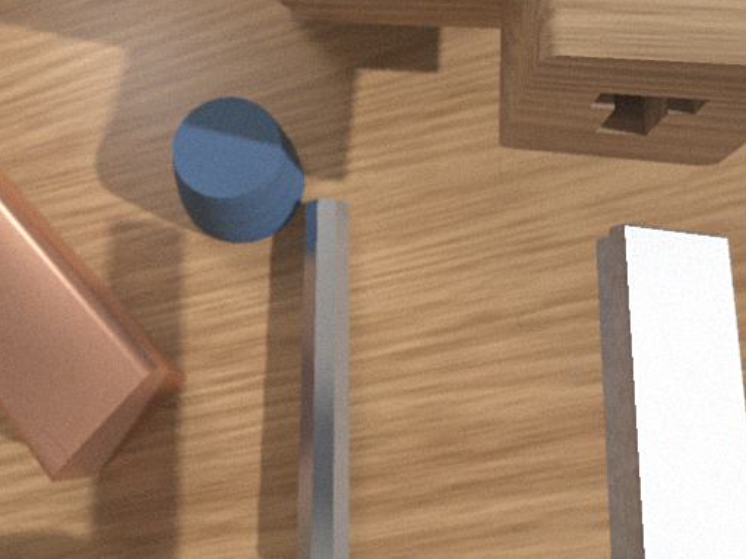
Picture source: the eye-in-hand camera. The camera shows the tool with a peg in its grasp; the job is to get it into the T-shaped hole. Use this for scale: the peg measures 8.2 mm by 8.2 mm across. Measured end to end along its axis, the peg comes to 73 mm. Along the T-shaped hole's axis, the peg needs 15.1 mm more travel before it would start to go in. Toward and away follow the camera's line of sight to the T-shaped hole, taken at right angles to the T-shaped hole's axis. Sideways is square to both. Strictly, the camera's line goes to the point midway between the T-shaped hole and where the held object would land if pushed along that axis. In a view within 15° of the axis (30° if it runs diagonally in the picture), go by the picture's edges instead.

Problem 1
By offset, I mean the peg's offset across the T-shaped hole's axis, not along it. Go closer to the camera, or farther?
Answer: Farther.
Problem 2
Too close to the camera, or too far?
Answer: Too close.
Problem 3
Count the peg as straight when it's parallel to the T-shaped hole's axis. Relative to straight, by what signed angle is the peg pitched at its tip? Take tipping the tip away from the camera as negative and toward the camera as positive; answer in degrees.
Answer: +8°
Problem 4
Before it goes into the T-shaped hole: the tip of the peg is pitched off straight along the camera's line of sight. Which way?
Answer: Toward the lens
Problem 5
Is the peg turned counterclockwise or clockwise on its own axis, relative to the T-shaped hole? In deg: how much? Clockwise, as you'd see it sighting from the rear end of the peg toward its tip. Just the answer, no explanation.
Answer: 13 deg clockwise
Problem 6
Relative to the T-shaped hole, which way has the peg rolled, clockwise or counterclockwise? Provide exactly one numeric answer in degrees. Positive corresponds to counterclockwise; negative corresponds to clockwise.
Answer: -13
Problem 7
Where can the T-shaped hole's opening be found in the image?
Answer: x=636, y=116
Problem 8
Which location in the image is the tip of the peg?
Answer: x=643, y=234
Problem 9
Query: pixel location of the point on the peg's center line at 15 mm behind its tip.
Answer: x=655, y=413
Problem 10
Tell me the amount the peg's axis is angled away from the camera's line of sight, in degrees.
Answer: 80
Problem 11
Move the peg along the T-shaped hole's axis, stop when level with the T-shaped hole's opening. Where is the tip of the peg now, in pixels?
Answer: x=632, y=87
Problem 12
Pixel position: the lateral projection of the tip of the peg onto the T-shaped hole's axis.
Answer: x=646, y=255
